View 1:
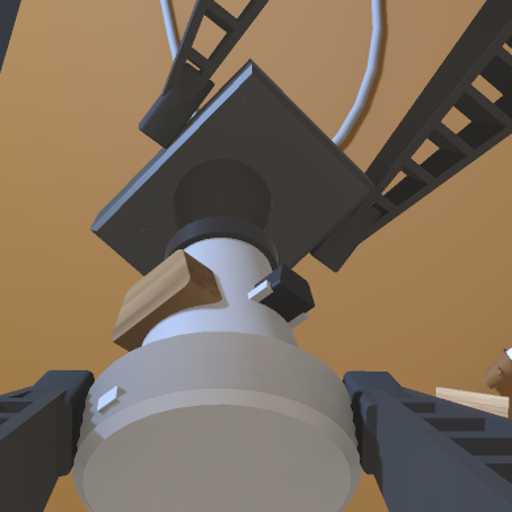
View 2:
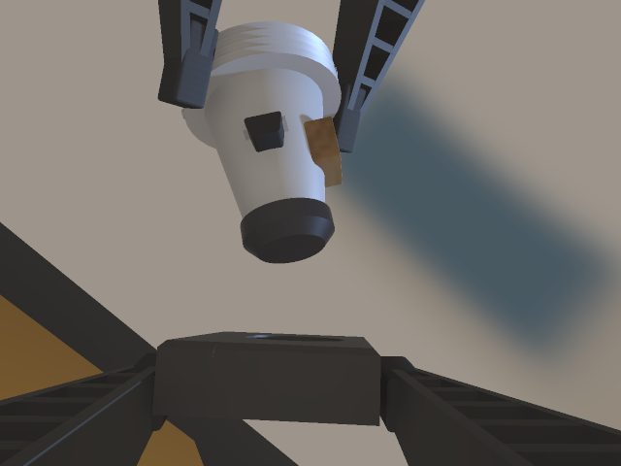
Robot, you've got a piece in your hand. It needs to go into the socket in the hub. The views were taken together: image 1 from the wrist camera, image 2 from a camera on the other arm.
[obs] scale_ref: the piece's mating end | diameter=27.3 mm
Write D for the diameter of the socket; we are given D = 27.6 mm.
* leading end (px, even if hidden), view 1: (221, 249)
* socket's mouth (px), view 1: (222, 207)
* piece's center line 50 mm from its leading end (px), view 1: (219, 421)
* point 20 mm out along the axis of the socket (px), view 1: (222, 230)
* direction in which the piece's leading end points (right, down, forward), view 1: [-0.03, -0.60, 0.80]
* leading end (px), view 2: (291, 249)
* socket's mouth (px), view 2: (294, 338)
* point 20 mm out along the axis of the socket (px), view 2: (297, 266)
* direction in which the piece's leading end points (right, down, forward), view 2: [0.19, 0.89, -0.41]
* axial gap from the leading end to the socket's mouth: 25.0 mm
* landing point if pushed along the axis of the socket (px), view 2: (287, 337)
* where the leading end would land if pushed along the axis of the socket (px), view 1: (222, 218)
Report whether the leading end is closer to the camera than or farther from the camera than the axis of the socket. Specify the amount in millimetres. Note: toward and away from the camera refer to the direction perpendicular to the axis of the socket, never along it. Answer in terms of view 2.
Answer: farther, 2.6 mm
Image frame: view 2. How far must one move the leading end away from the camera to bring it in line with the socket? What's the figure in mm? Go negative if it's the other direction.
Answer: -2.6
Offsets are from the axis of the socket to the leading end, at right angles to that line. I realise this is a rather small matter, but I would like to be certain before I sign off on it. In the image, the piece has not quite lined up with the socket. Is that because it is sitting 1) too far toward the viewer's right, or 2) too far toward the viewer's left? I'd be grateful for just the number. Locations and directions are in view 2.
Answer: 2
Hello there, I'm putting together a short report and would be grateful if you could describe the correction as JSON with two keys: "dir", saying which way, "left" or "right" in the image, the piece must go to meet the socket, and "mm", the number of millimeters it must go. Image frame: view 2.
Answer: {"dir": "right", "mm": 1.9}
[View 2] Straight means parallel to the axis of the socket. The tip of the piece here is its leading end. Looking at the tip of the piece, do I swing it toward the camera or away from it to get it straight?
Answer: Away
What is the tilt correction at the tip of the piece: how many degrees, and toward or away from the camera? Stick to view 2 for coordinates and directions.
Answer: 16.7° away from the camera
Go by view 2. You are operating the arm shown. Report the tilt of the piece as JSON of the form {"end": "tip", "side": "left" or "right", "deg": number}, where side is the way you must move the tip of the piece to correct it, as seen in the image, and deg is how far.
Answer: {"end": "tip", "side": "left", "deg": 12.5}
